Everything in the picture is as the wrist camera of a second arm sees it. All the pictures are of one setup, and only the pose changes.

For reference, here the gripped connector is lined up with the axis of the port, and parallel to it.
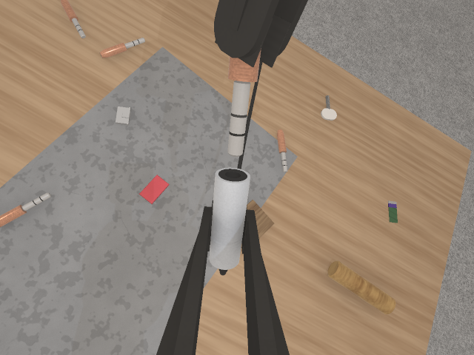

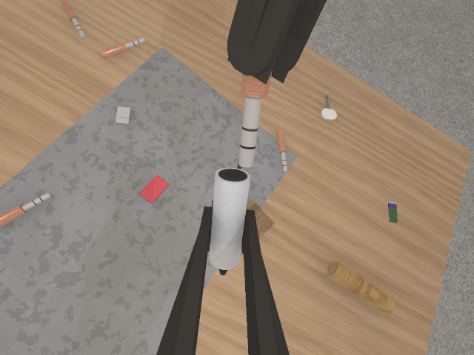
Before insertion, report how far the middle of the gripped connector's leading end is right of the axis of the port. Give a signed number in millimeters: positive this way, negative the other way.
5.0

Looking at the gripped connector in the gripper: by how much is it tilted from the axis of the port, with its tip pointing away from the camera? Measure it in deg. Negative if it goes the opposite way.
0

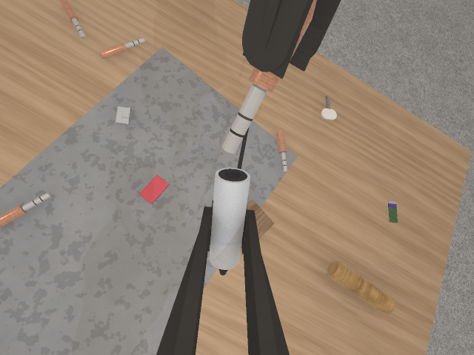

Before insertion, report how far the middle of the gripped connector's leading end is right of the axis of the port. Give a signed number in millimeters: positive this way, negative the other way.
-3.2

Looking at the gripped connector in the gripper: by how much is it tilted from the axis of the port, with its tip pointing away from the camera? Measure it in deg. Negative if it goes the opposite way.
-1

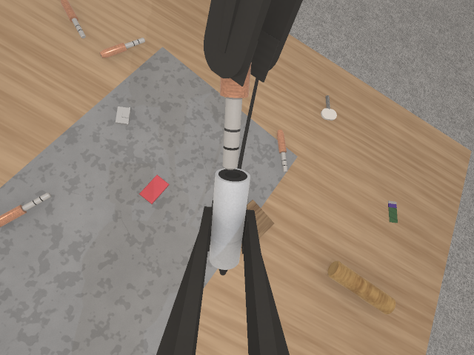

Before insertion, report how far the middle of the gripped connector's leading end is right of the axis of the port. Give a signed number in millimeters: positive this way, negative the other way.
-1.5

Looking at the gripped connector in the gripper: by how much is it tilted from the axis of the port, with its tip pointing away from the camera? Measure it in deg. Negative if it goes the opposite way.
0

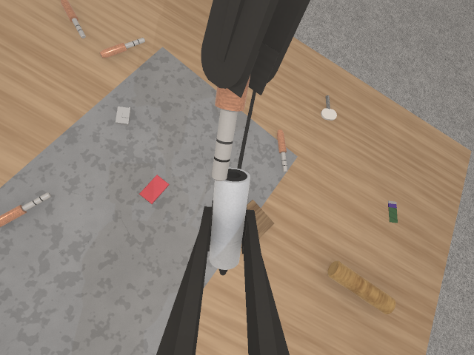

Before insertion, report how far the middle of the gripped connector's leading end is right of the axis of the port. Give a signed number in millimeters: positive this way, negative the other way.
-5.7

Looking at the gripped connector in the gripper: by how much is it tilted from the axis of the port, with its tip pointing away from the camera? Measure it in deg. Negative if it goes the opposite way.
1

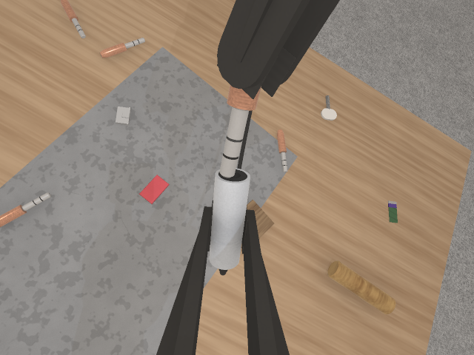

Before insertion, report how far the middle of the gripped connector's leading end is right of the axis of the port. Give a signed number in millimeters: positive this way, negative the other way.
-2.7

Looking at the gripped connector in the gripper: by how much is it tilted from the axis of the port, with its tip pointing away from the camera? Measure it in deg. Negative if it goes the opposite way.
4

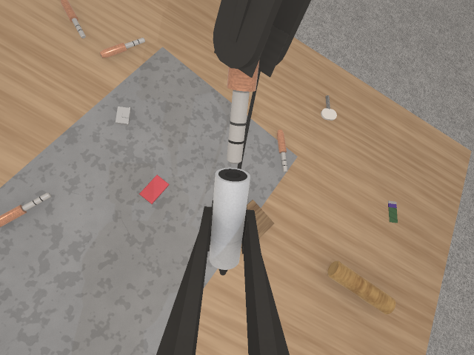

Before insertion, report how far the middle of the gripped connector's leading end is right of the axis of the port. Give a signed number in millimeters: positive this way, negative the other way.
-0.1

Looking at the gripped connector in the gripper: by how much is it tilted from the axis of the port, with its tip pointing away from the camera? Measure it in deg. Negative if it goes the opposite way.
0

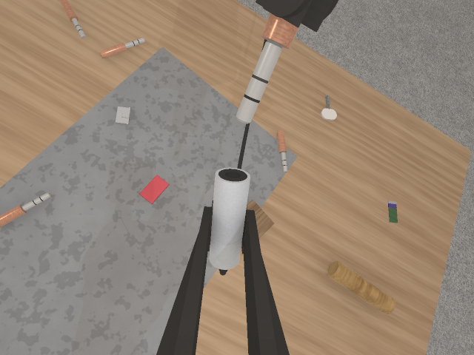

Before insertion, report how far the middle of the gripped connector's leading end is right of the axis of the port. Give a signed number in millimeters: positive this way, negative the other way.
1.6

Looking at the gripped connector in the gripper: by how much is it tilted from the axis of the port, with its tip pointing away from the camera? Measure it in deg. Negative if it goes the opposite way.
-2
